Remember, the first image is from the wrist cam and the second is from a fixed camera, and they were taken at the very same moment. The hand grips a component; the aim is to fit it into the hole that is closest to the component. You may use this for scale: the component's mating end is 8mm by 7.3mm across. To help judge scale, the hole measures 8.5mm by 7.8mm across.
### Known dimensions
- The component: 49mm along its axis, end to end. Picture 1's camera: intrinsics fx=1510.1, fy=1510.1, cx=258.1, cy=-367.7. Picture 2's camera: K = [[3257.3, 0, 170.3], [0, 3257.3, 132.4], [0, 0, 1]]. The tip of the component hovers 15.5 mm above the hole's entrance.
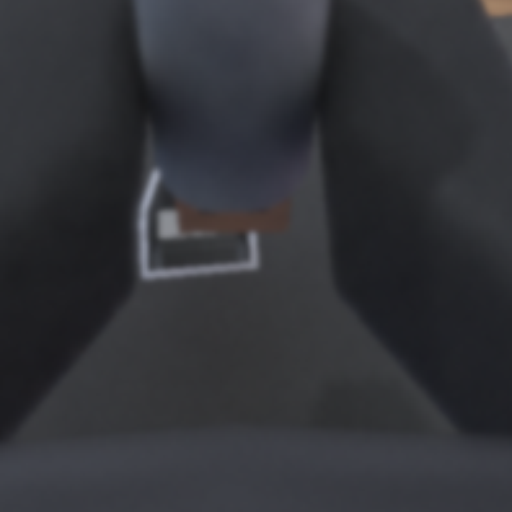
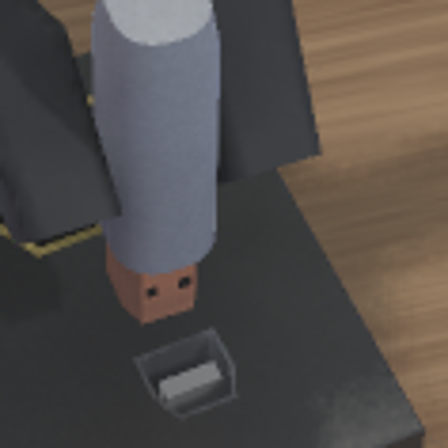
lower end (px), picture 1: (233, 183)
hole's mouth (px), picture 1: (196, 218)
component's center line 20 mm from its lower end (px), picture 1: (232, 78)
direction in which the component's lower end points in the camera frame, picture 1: [-0.01, 0.62, 0.78]
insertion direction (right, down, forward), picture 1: [-0.01, 0.62, 0.78]
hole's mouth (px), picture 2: (190, 375)
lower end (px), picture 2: (155, 288)
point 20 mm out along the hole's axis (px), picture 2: (192, 274)
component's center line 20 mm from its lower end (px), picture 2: (155, 178)
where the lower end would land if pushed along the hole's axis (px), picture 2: (155, 366)
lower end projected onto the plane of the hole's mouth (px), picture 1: (233, 246)
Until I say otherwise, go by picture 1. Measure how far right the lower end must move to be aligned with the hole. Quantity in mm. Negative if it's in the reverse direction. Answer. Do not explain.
-3
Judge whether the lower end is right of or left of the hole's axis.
right
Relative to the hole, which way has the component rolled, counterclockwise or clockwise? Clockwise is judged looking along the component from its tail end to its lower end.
clockwise
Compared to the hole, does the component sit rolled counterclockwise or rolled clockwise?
clockwise
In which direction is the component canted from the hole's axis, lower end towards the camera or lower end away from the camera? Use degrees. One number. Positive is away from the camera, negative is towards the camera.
0
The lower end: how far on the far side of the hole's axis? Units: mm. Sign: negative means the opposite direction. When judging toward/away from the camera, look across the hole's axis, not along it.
-2
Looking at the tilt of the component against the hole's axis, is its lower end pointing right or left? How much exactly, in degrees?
0°
